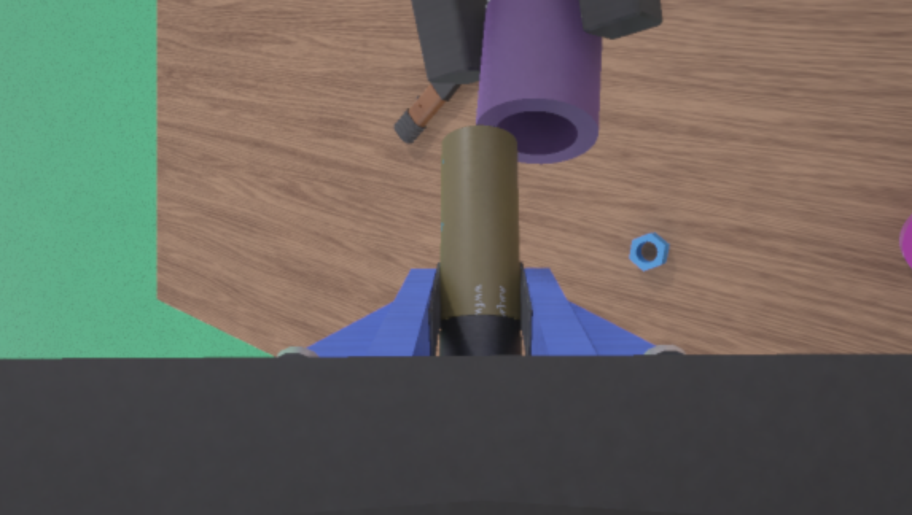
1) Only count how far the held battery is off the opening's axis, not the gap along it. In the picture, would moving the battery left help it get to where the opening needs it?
No

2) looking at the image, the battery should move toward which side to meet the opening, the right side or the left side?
the right side

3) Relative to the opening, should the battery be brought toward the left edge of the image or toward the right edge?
It should be brought toward the right edge.

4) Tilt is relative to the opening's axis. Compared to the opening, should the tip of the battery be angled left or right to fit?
Right.
